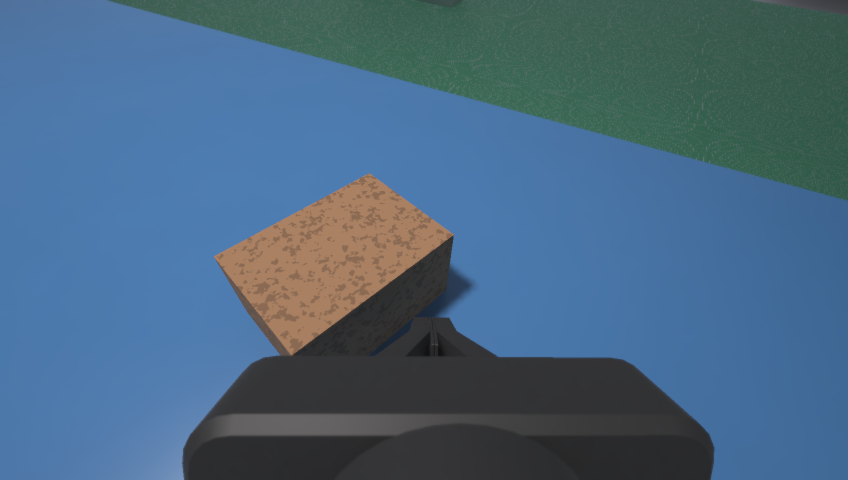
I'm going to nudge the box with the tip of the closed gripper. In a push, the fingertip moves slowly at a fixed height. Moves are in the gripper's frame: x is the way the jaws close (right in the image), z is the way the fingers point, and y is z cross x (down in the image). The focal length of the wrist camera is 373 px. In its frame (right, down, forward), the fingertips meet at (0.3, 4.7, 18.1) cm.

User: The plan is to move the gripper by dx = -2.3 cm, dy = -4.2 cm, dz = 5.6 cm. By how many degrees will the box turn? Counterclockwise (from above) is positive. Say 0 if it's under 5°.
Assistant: 29

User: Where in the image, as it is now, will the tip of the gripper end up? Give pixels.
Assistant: (390, 230)

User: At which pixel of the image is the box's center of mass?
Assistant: (344, 275)

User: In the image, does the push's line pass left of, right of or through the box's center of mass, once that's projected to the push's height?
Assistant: Right of it
